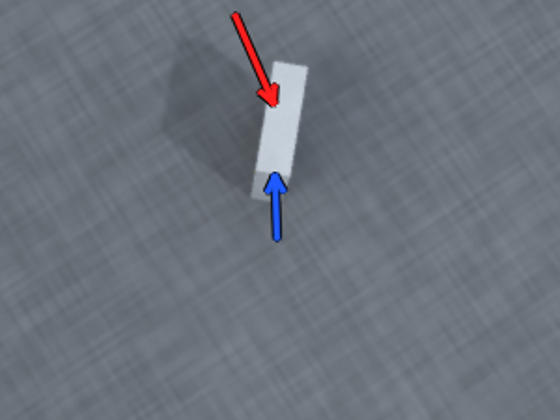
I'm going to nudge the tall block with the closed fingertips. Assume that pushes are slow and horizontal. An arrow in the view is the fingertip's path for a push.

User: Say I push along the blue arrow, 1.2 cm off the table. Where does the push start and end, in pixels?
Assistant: From (277, 238) to (275, 176)

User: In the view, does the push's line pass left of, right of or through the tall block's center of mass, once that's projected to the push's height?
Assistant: Through it

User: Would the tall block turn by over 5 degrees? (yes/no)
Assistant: no
